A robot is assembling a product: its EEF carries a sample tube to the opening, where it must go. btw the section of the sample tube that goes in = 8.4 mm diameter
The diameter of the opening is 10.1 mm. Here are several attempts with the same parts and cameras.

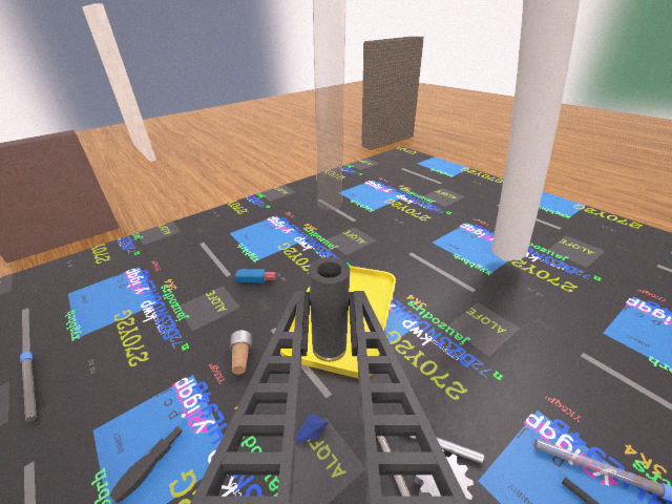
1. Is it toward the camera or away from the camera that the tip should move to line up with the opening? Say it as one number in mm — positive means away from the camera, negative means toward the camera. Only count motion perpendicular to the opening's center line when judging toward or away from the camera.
0

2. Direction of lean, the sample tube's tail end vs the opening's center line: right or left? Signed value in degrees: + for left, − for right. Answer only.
0

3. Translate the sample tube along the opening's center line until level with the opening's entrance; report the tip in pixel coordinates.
(329, 269)

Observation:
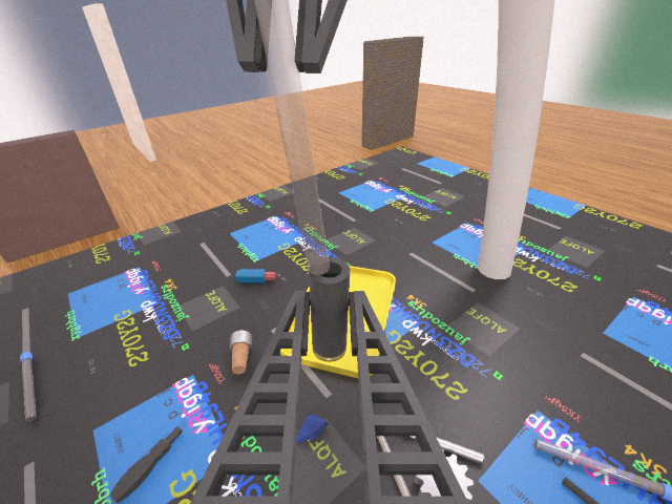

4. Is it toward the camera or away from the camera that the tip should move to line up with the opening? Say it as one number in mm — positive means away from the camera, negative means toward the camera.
0

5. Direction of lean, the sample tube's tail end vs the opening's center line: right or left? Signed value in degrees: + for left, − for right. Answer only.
+7

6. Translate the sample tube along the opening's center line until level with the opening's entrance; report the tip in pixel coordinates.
(319, 270)

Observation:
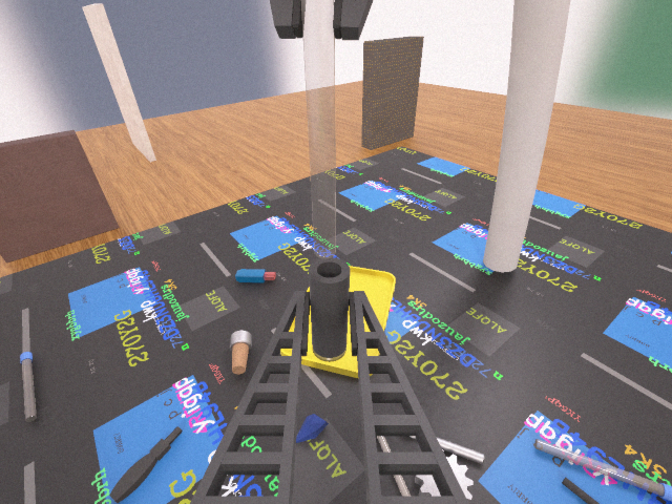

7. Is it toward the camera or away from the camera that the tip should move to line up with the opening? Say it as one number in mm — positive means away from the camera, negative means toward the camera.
0

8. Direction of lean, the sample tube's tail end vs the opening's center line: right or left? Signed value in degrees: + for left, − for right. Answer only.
+1

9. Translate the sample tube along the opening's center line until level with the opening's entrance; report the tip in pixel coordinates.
(325, 269)

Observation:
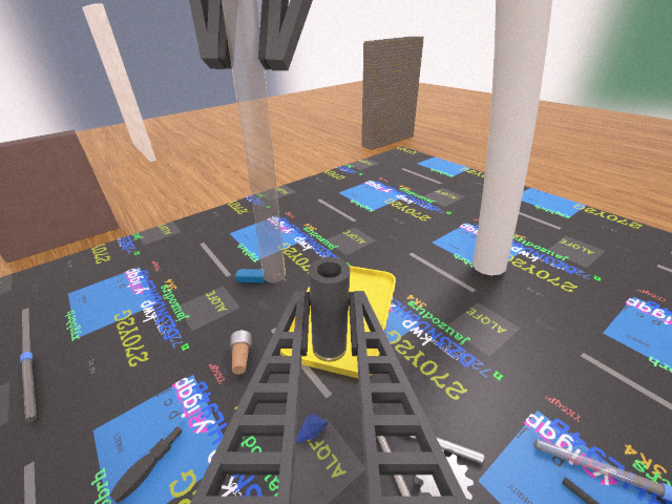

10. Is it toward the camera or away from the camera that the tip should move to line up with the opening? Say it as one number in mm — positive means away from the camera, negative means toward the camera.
+4

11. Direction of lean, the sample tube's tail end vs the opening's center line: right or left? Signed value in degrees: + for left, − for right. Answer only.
0

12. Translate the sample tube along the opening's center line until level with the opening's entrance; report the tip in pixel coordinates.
(274, 279)

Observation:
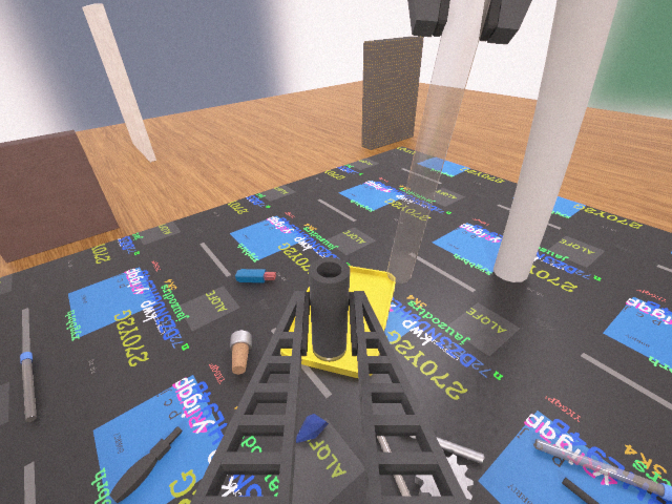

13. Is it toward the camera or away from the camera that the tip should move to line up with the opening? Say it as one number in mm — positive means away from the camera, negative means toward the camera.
+12

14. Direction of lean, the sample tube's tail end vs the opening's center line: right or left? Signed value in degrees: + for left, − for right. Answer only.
-4

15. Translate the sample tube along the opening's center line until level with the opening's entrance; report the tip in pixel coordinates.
(395, 295)

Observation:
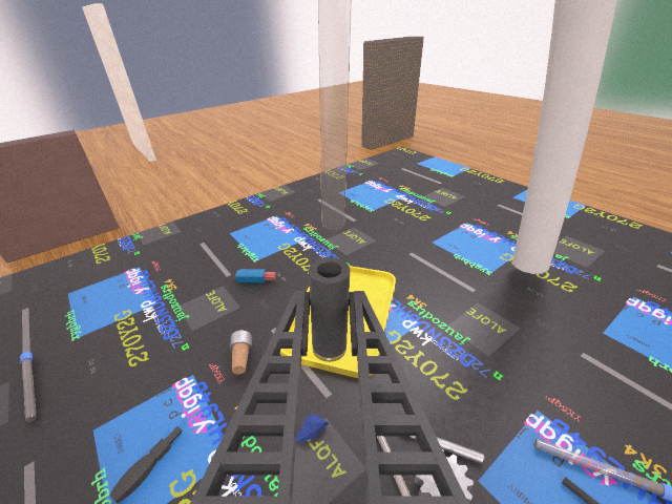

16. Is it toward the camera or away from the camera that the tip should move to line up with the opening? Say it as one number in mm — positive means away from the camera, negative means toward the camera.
0

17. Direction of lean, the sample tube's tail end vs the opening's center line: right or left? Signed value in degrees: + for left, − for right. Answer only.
0

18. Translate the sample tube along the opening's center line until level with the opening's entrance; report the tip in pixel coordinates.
(332, 269)

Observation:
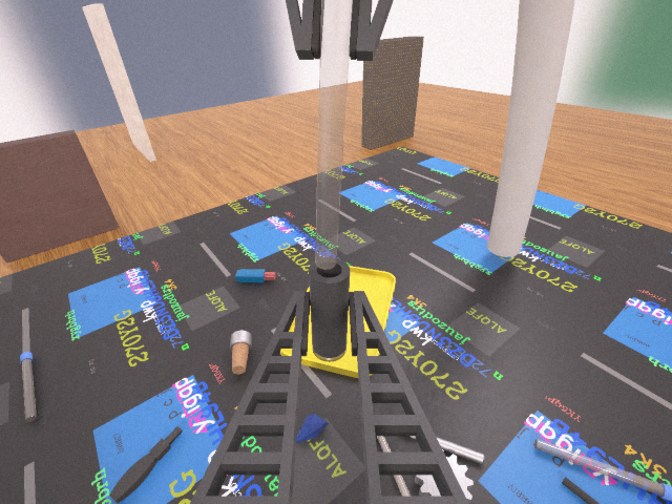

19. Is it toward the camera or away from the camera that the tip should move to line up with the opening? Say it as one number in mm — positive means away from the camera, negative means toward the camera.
0

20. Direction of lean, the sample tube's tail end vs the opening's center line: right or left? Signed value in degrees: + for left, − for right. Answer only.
-2

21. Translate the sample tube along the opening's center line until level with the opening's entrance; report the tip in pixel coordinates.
(325, 269)

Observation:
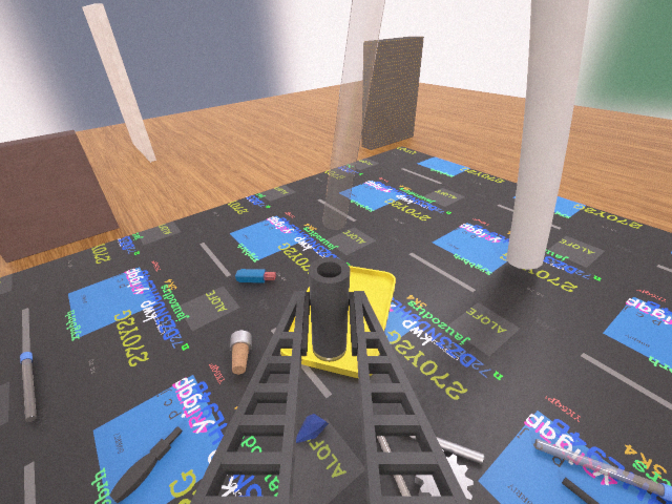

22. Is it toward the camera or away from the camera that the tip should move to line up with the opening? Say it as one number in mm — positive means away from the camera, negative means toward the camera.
0

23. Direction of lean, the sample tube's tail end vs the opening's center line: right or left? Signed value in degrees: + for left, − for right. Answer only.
-7

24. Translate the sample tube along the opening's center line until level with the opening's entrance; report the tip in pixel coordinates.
(333, 269)
